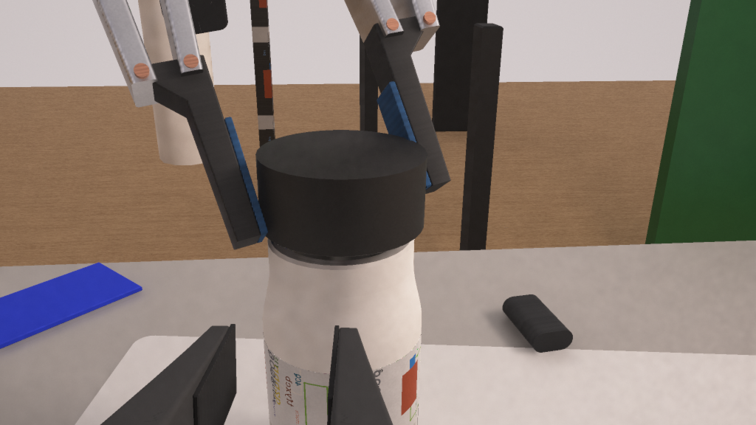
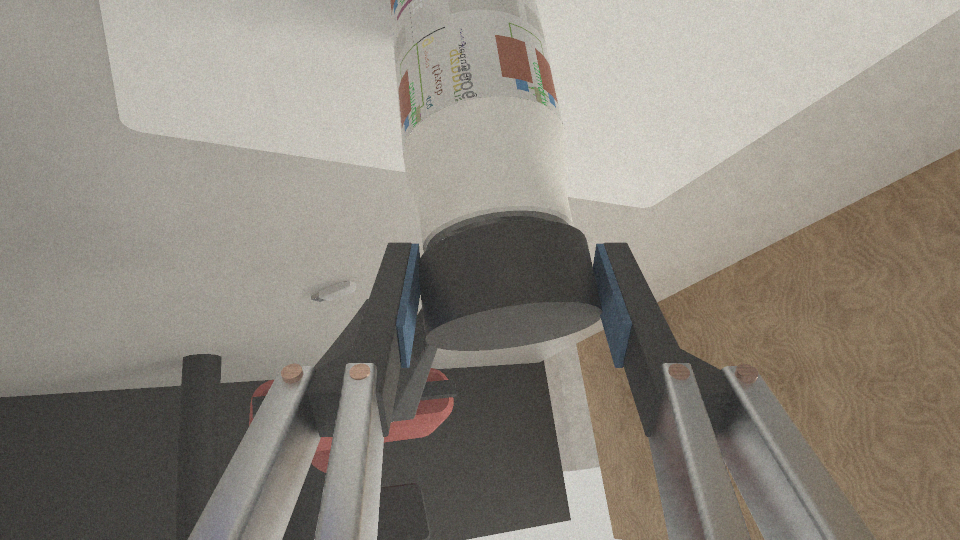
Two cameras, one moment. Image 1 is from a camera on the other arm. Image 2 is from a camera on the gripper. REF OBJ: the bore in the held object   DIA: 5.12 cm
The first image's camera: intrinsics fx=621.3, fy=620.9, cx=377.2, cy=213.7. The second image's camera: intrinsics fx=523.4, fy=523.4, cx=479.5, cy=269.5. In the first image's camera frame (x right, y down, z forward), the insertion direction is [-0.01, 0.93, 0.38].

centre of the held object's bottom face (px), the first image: (342, 221)
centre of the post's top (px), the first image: (341, 233)
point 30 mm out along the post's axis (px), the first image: (339, 148)
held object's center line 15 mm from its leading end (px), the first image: (342, 179)
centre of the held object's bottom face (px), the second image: (502, 257)
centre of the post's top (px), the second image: (498, 244)
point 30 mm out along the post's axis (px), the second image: (512, 333)
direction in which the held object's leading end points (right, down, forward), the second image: [-0.13, -0.93, 0.34]
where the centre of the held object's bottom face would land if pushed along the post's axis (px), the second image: (500, 244)
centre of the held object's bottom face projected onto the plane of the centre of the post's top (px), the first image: (342, 233)
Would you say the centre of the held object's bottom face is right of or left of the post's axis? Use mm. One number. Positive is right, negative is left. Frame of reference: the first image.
0.5
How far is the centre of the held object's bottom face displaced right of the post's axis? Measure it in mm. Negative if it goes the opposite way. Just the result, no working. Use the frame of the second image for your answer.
0.5
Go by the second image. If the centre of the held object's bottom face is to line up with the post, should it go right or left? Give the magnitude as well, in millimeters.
left, 0.5 mm
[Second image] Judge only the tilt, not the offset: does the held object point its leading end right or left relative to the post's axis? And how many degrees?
0°
